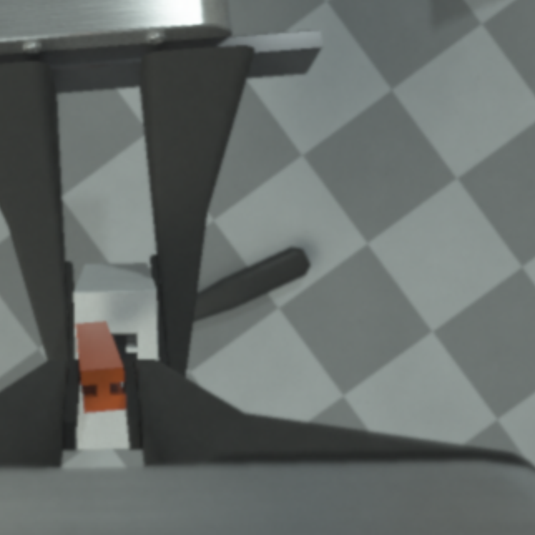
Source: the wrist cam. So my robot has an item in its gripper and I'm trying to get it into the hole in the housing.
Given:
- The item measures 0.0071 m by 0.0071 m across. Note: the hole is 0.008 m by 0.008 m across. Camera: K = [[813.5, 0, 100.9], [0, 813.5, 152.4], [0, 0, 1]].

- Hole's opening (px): x=121, y=350
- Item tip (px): x=92, y=337
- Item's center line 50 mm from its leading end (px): x=102, y=387
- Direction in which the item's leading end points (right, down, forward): [-0.05, 0.06, 1.00]
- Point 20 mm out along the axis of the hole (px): x=121, y=369
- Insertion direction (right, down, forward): [0.02, 0.03, 1.00]
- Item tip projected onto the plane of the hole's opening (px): x=93, y=332
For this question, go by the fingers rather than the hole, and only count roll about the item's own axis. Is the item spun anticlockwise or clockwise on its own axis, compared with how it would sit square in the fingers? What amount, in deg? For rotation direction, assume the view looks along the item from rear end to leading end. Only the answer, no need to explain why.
Anticlockwise, 3°
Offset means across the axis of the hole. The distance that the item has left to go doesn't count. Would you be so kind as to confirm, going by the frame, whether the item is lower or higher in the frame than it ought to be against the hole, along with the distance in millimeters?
Higher, 4.3 mm
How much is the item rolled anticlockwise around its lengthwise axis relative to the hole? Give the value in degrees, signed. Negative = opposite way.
3
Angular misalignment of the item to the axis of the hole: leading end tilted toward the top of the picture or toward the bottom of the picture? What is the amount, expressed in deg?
Down, 1°
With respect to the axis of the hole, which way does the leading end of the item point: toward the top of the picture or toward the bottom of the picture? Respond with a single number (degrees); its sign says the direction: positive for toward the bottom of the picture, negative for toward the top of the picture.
1
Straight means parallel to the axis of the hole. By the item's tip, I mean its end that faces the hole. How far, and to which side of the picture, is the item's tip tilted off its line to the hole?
4° to the left
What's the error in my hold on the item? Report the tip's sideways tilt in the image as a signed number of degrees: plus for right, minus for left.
-4°
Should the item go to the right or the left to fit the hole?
It should go to the right.
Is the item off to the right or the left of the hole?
It's off to the left.
